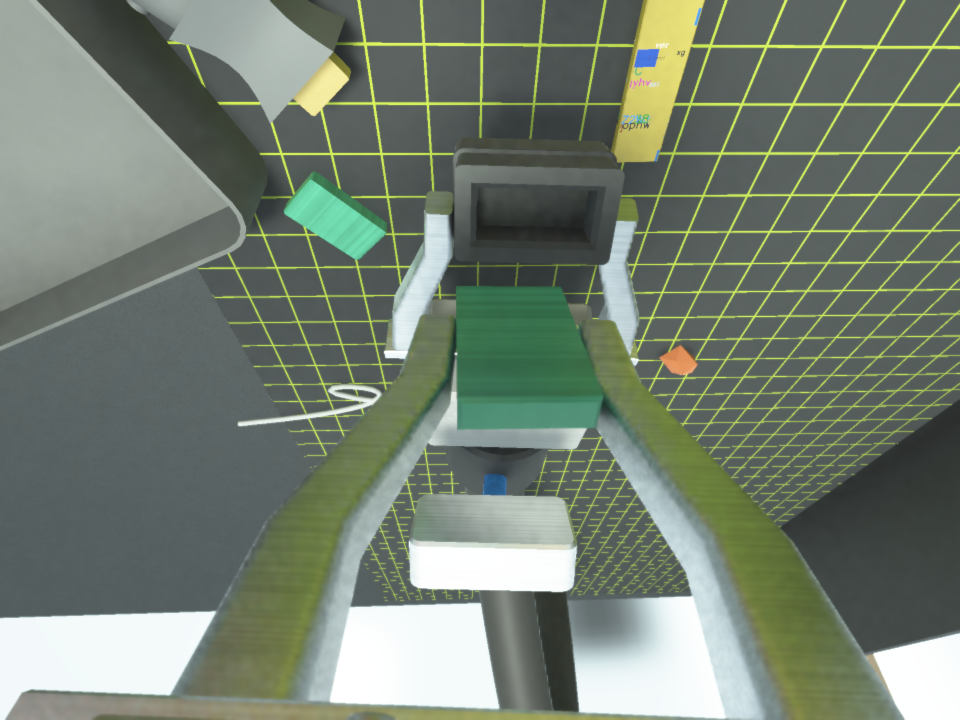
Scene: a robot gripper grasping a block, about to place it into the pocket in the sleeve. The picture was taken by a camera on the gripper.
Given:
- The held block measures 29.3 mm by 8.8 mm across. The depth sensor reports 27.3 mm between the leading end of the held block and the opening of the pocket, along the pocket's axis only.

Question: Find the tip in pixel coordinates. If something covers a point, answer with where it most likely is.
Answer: (507, 298)
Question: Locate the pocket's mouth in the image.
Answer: (535, 217)
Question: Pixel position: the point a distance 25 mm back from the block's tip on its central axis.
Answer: (516, 347)
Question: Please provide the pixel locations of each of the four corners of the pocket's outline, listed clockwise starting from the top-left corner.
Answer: (477, 189), (599, 192), (590, 244), (475, 241)
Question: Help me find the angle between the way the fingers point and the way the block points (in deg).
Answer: 7.5°
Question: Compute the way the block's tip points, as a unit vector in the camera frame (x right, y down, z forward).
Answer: [-0.04, -0.57, 0.82]
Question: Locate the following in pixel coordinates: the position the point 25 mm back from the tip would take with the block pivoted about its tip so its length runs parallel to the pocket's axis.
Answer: (511, 345)
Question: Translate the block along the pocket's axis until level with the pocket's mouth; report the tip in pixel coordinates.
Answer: (504, 260)
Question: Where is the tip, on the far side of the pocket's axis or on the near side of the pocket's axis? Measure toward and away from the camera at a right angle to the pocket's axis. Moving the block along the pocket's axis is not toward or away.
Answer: Far side
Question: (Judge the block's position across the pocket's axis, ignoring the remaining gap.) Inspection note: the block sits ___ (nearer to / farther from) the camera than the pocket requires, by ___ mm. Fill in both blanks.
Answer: Farther from, 12.3 mm
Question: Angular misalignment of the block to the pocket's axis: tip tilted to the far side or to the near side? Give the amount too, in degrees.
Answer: Near side, 1.4°
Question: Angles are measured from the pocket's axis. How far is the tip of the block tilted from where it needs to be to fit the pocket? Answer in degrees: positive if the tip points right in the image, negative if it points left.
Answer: -2.9°
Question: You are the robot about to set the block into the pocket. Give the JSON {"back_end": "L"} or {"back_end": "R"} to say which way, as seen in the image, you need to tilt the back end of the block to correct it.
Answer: {"back_end": "L"}
